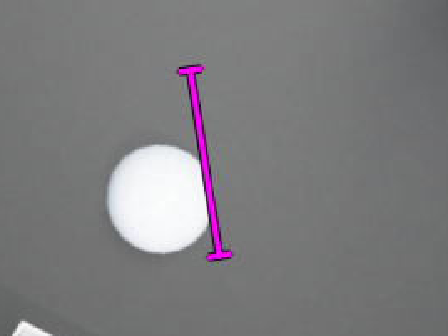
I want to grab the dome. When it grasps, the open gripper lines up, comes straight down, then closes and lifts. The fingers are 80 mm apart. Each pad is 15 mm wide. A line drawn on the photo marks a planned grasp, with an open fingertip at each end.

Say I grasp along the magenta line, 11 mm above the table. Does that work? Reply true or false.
false
